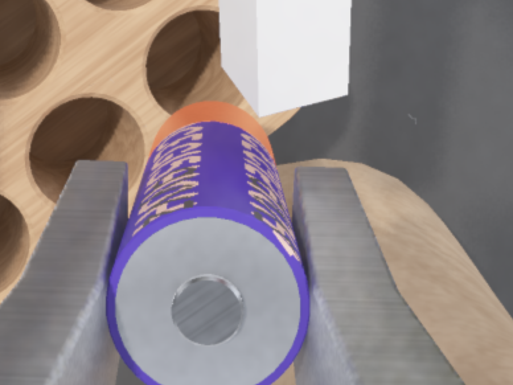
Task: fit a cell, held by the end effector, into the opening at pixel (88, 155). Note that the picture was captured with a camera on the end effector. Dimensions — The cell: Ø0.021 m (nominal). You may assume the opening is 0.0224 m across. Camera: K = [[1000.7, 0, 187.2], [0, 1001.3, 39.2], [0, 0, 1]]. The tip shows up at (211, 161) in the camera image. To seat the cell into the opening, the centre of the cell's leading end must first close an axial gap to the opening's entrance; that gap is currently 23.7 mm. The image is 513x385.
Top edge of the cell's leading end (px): (211, 100)
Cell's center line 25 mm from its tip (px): (210, 197)
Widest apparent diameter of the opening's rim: 119 px
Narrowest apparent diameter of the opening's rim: 112 px
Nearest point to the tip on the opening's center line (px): (112, 189)
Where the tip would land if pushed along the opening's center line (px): (176, 131)
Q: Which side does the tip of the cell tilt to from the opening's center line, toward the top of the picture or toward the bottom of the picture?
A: Down
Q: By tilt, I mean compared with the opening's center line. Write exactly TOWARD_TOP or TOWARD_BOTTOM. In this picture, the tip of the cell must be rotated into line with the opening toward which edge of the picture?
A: TOWARD_TOP
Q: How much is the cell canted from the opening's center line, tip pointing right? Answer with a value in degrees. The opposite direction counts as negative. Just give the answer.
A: 16.7
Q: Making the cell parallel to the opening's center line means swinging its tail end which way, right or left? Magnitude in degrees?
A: 16.7° right
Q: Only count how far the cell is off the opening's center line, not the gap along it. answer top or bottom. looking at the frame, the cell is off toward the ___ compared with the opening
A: top
